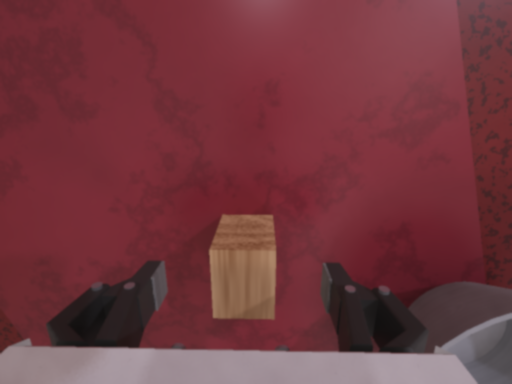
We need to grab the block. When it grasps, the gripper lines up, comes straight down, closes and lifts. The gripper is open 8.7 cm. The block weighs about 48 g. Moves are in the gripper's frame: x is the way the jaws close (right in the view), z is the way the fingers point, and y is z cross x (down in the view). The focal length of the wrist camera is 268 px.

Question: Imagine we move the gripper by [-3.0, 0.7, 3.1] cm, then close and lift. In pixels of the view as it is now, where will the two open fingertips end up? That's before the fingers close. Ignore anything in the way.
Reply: [139, 256] and [266, 258]

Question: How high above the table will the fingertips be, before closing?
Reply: 1.7 cm

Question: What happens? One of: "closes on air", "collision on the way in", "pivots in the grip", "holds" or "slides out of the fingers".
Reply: collision on the way in

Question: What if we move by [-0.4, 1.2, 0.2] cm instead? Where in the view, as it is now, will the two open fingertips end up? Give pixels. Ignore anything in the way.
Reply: [163, 291] and [313, 293]

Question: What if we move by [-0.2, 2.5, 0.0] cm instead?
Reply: [166, 312] and [314, 314]

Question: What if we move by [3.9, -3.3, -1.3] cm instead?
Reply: [231, 233] and [416, 235]
